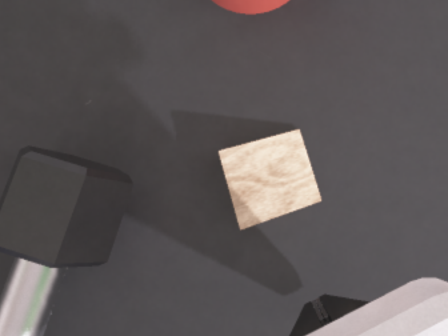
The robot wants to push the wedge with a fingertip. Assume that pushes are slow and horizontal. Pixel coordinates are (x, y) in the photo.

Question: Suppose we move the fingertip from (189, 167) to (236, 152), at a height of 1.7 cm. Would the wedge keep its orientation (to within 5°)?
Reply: No
